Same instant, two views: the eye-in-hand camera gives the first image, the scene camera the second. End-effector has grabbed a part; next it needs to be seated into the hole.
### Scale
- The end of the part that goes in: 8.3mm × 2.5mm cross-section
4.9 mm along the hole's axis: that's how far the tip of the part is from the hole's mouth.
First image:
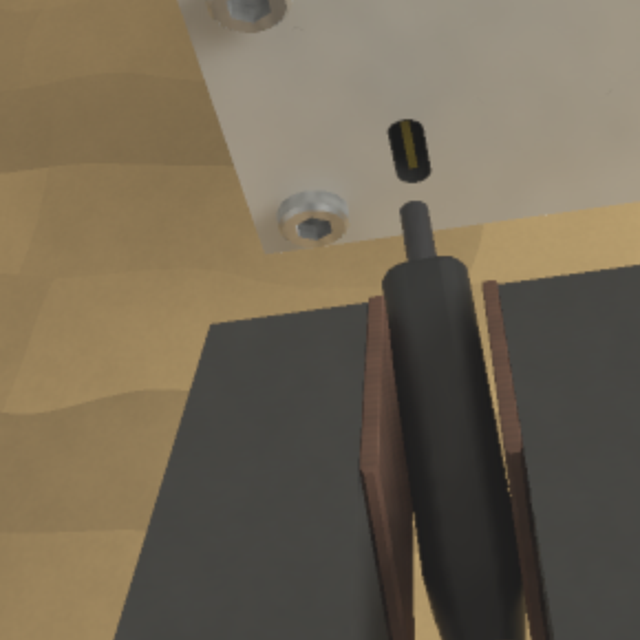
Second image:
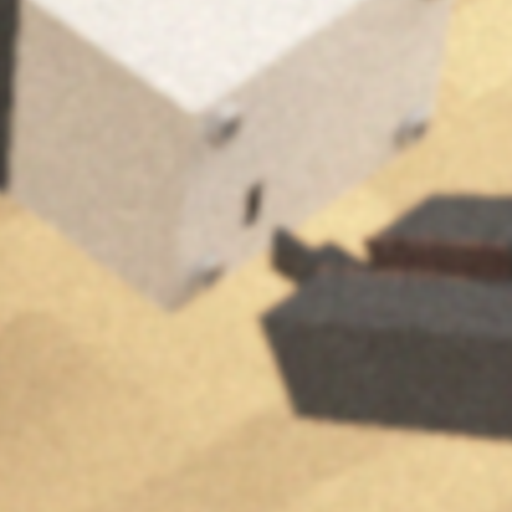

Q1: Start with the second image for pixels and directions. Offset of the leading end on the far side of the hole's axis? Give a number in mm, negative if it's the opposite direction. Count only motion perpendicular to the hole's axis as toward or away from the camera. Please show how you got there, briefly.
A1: The second image: leading end at (274, 247), hole at (253, 204)
The first image: leading end at (417, 228), hole at (409, 152)
Let g be the gap along the axis, d the offset away from the second image's camera, and s the offset downward in the second image
s ≈ 3.0 mm
In the second image it looks 5.9 mm out along the axis: 0.9 g + 0.44 d = 5.9
In the first image it looks -0.1 mm across the axis (right is positive): 0.65 d - 0.76 s = -0.1
Solving: g = 4.9 mm, d = 3.4 mm
=> 3.4
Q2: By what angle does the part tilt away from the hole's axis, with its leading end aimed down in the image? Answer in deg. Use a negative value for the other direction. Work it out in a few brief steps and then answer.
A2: Leading end at (274, 247)
10 mm back along its center line: (329, 282)
If it were straight, that would be at (327, 285)
The difference has a component of 4.1 px up in the image
At about 7.28 px/mm, that's 4.1 / 7.28 = 0.6 mm
Its tail end leans asin(0.6 / 10) = 3° that way, so its leading end points down in the image
=> 3
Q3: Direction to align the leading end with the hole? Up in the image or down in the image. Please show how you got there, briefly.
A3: Leading end at (274, 247), hole at (253, 204)
Gap along the axis ≈ 4.9 mm
Pushed straight in, it lands at (248, 228)
Its miss has a component of 21.9 px down in the image
Scale that way ≈ 7.22 px/mm
Offset = 21.9 / 7.22 = 3.0 mm
=> Up
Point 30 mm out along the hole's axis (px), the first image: (444, 463)
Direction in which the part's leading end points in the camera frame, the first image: [-0.14, -0.74, 0.65]
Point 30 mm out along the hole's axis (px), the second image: (413, 320)
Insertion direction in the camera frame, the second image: [-0.65, -0.58, 0.49]
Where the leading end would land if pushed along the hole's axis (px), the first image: (412, 183)
